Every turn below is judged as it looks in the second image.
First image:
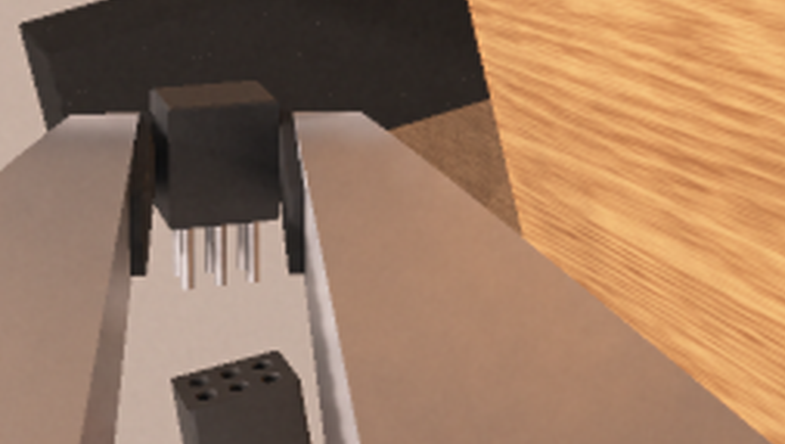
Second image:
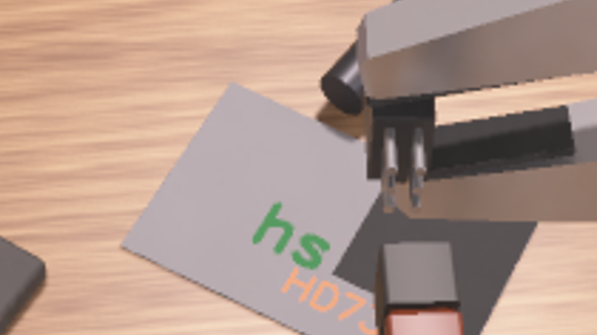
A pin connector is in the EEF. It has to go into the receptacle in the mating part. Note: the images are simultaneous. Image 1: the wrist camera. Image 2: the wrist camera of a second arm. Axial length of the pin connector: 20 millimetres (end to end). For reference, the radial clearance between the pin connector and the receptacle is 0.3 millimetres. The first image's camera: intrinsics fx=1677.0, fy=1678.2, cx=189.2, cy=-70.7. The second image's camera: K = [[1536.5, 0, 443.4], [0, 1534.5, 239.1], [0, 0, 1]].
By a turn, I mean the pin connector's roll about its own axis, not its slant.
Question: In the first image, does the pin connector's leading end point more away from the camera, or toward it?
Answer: Away
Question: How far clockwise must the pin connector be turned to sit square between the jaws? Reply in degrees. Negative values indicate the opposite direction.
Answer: -14
